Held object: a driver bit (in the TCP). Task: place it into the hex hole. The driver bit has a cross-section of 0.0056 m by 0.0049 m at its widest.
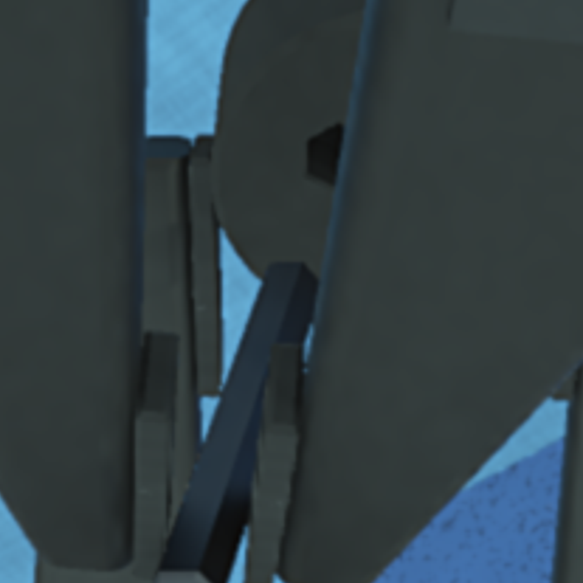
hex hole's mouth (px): (338, 158)
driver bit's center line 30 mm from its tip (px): (211, 519)
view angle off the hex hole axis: 31°
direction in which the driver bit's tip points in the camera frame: [0.21, -0.70, 0.68]
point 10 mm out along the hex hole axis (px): (336, 224)
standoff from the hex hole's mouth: 10.9 mm
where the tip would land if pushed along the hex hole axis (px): (296, 212)
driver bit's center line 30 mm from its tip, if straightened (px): (278, 526)
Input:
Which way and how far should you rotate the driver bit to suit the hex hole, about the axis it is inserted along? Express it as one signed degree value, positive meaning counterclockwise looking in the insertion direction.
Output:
+20°
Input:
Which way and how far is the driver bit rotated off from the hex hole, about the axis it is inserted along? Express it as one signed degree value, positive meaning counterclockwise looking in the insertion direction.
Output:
-20°
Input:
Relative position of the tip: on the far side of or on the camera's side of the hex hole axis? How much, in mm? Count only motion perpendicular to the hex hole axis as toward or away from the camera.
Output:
far side, 5.4 mm
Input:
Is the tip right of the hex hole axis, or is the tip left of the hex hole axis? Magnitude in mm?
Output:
left, 3.5 mm
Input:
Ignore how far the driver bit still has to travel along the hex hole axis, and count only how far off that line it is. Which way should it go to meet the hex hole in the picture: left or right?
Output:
Right
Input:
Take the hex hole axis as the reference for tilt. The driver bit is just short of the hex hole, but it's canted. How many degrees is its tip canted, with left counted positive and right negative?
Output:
-9°
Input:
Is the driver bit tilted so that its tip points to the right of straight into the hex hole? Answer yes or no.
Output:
yes
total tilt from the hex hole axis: 9°
